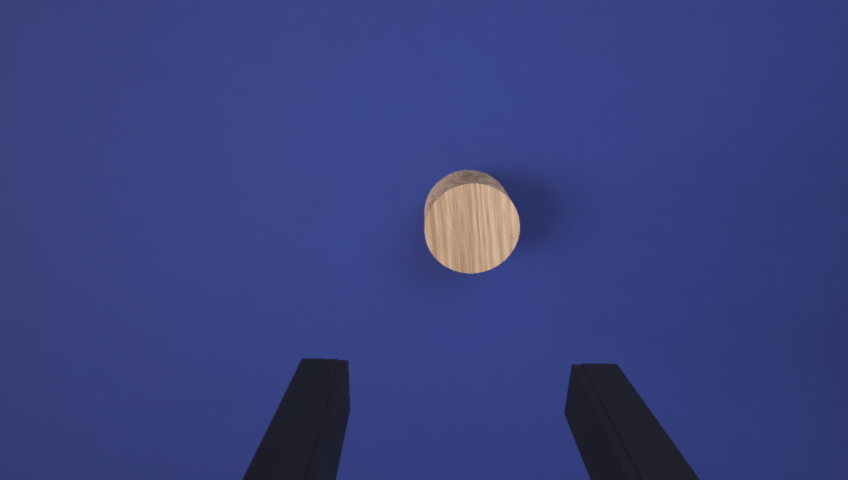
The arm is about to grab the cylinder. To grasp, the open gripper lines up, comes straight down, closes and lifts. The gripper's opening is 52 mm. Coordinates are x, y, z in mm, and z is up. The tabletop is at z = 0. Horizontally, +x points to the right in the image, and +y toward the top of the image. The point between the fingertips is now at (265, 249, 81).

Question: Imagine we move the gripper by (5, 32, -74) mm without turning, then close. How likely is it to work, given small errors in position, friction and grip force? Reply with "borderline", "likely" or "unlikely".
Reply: borderline

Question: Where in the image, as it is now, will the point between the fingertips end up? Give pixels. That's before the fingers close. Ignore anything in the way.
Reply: (459, 182)

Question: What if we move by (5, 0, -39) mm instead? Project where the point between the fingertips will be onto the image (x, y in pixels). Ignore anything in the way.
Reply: (466, 307)

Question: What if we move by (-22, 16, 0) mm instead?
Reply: (361, 329)
